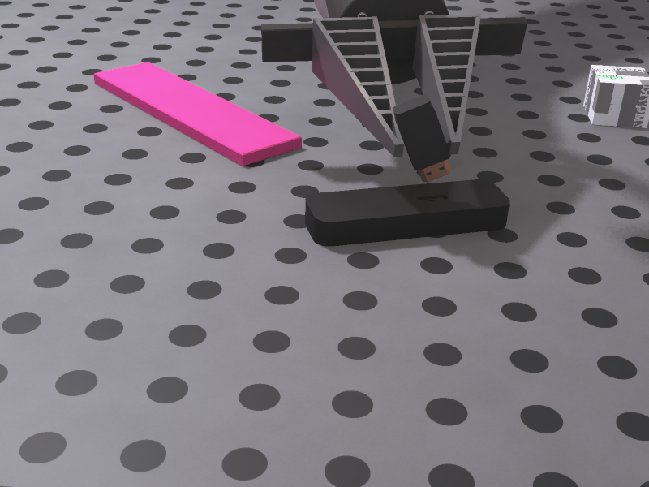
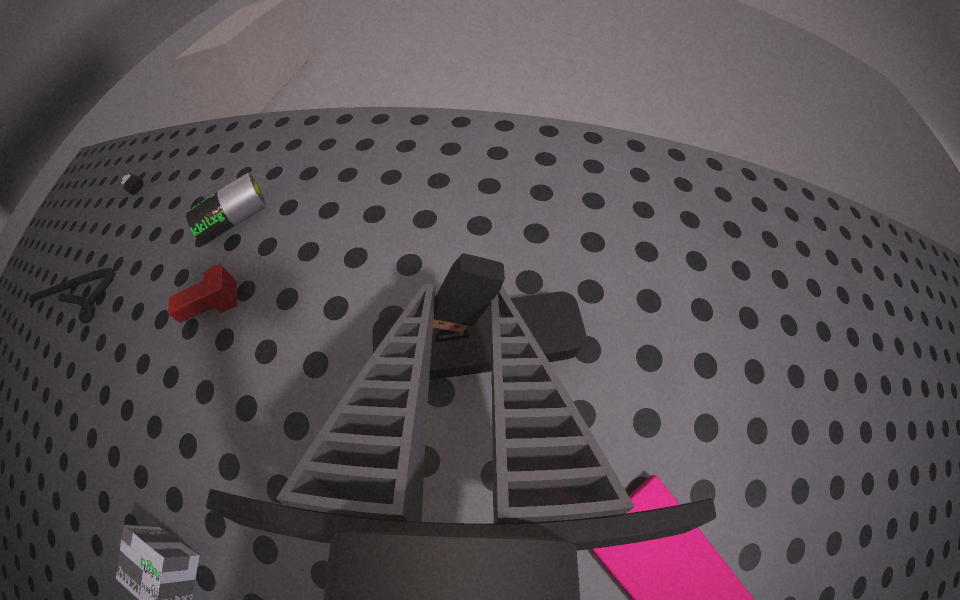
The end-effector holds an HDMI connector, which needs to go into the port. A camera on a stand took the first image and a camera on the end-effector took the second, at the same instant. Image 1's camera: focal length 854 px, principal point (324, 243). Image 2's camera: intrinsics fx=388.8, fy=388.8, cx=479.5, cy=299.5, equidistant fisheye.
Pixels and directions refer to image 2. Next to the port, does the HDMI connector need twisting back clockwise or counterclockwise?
counterclockwise
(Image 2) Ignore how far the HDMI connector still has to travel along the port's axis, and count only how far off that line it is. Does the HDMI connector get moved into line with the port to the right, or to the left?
right
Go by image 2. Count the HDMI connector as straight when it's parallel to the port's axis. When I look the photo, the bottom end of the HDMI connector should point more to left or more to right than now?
right
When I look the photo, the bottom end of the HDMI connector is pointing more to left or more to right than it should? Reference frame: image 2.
left
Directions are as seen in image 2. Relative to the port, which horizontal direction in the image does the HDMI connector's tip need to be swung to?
Right
